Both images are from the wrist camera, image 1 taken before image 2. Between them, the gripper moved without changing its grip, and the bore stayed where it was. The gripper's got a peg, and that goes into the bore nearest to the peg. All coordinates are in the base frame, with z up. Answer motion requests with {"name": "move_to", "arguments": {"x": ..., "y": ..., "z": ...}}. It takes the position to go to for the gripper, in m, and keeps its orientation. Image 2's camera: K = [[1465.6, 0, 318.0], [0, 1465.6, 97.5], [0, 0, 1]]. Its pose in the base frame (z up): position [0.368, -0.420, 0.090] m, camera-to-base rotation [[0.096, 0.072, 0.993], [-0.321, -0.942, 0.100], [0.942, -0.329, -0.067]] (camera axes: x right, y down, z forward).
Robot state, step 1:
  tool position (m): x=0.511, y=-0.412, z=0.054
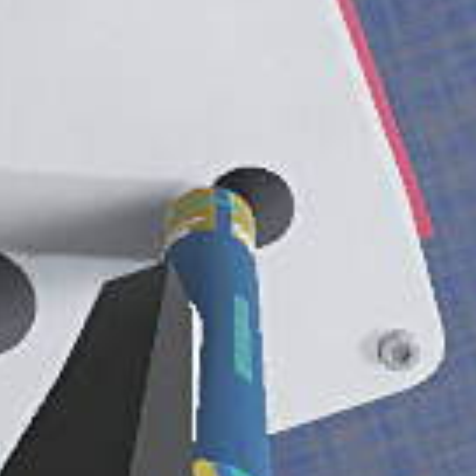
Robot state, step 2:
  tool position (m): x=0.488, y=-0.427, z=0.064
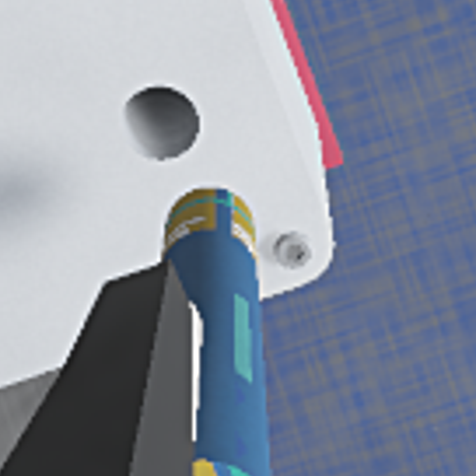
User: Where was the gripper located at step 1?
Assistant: x=0.511, y=-0.412, z=0.054
